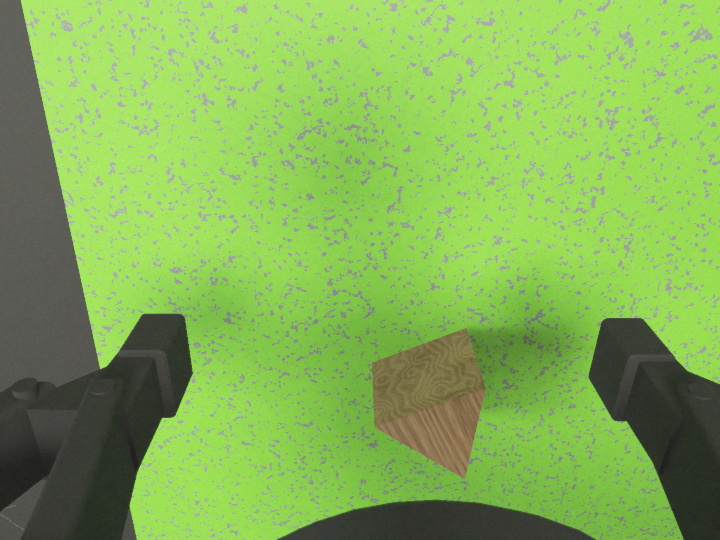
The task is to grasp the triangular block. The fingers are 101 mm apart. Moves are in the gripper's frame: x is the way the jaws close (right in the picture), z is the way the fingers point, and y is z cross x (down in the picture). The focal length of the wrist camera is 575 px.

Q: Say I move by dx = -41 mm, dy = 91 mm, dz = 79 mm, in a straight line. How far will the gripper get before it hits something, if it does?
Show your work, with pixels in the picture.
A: Path of the gripper's tip: (392, 347) to (280, 415)
Height above the table: 97 mm to 19 mm
After 90 mm, a finger hits the triangular block at (432, 420).
Answer: About 90 mm

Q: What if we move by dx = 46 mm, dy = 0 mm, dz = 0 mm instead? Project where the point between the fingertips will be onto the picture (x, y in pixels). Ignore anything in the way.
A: (574, 349)

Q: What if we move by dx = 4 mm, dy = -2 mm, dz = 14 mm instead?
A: (404, 311)

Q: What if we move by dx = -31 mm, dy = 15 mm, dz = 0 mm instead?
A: (273, 394)
